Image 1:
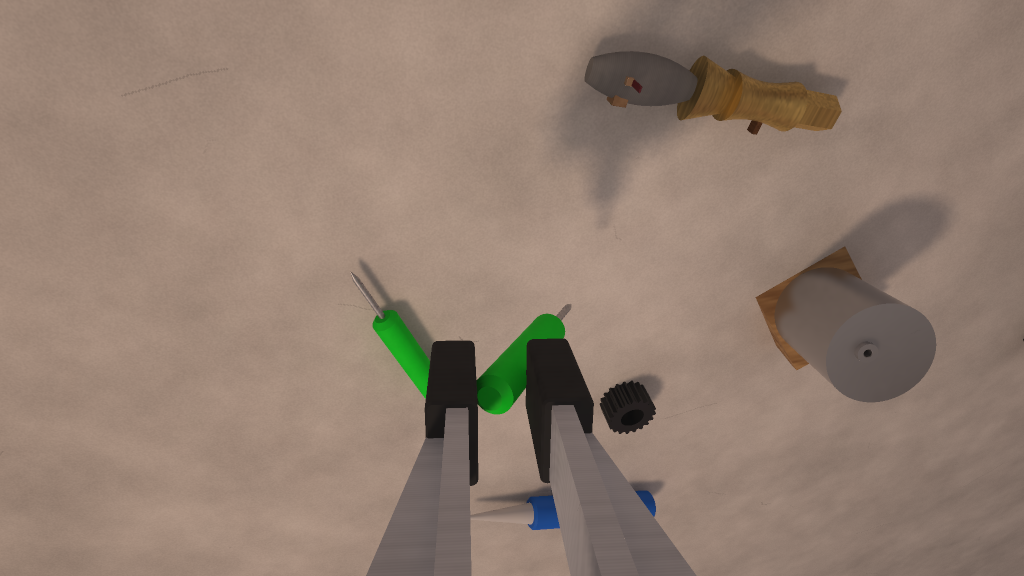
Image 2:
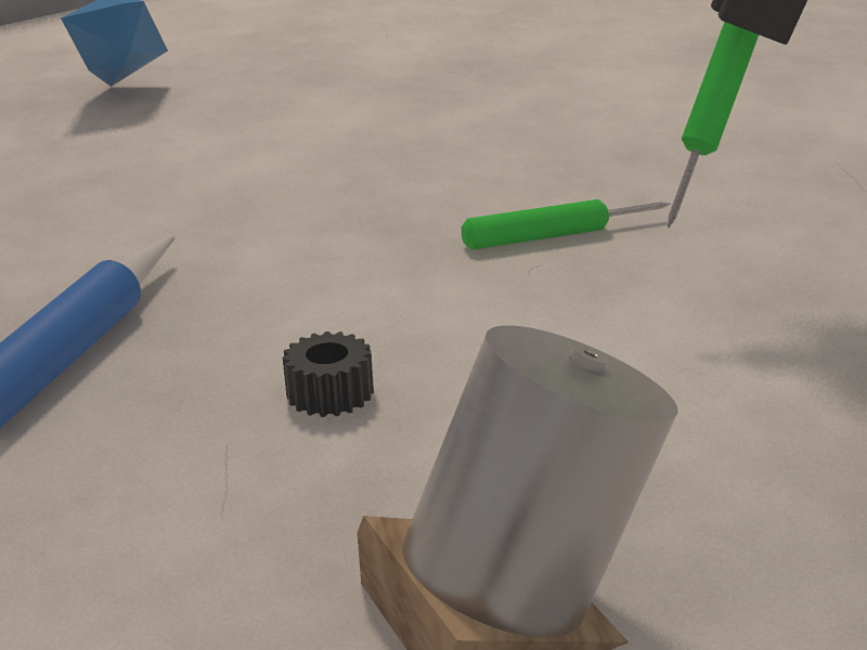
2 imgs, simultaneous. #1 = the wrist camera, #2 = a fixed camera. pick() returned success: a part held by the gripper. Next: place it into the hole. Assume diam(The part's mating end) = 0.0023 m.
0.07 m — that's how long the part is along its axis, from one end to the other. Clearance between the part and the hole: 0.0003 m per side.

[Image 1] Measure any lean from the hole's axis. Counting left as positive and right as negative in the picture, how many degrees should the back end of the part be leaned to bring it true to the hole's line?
-20°
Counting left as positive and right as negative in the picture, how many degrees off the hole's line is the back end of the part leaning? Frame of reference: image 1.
20°
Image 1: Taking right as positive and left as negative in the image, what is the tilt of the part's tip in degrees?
20°
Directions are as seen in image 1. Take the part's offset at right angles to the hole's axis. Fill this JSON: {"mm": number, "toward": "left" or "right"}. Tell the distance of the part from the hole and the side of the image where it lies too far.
{"mm": 107, "toward": "left"}
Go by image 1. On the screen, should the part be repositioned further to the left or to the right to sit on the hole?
It should be repositioned further to the right.
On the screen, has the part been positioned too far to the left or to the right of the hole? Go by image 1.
It has been positioned too far to the left.
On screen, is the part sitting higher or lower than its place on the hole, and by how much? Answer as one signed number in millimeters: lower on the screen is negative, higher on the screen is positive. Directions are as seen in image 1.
+22 mm
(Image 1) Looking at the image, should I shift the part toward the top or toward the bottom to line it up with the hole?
Shift it toward the bottom of the image.
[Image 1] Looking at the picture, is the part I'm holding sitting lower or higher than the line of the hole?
higher
